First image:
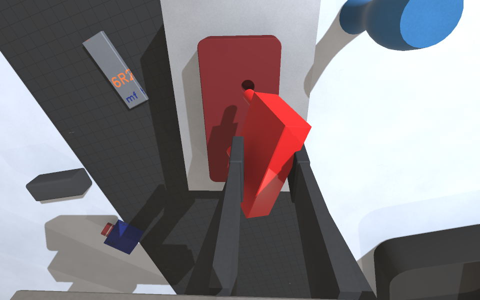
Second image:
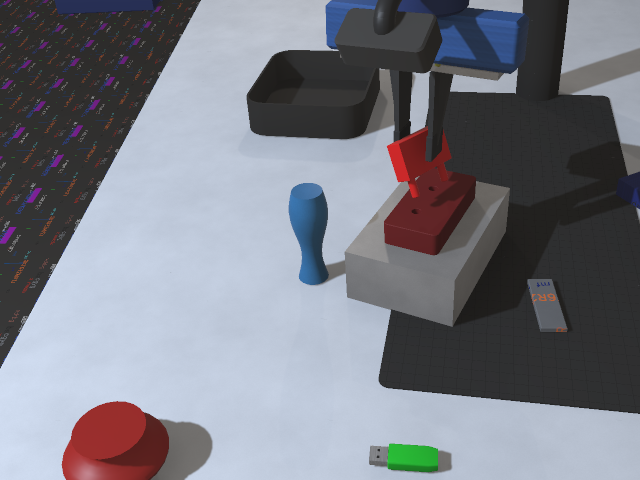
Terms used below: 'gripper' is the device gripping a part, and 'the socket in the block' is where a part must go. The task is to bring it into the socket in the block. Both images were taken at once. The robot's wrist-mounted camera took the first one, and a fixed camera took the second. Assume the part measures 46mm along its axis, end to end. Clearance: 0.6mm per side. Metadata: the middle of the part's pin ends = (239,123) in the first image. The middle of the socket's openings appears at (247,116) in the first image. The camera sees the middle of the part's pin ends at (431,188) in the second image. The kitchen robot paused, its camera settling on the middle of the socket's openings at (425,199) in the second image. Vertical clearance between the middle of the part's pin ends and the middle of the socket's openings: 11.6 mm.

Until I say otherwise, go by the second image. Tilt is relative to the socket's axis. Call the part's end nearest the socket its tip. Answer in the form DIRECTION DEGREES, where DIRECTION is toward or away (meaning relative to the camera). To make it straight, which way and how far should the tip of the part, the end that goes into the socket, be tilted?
away 19
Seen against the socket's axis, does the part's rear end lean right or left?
Left
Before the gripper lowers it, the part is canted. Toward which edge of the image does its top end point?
Left
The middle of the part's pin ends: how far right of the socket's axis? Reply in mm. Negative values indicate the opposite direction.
4.5
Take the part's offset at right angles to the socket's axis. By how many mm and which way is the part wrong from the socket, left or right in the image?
4.5 mm right
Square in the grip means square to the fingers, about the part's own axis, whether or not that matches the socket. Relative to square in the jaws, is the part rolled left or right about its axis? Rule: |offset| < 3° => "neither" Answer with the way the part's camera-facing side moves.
Left
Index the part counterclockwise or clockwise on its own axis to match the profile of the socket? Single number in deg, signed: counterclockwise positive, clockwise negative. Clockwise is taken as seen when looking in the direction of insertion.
16
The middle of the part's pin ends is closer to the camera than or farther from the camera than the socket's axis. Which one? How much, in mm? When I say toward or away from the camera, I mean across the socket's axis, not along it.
Closer, 1.8 mm
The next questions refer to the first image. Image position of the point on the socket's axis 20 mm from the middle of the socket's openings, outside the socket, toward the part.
(247,129)
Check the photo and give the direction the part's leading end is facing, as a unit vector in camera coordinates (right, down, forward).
[-0.36, -0.60, 0.72]
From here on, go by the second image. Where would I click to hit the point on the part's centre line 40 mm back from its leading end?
(416,141)
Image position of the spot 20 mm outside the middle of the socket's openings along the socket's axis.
(425,178)
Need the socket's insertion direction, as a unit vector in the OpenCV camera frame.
[0.06, 0.82, 0.58]
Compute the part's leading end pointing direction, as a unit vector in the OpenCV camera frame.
[0.32, 0.92, 0.23]
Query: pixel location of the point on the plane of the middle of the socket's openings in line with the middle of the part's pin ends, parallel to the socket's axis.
(430,200)
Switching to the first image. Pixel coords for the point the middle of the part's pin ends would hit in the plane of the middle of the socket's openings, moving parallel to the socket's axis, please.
(240,116)
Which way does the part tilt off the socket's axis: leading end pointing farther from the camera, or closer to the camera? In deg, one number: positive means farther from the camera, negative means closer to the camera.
-9
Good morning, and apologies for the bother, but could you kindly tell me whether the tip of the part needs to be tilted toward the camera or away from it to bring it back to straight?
Away
